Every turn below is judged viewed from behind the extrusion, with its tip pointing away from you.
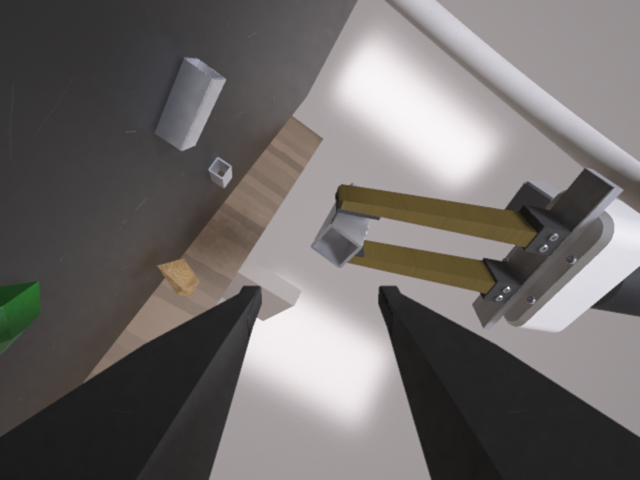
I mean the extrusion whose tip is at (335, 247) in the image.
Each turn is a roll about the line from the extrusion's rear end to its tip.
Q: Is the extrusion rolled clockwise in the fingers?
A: No
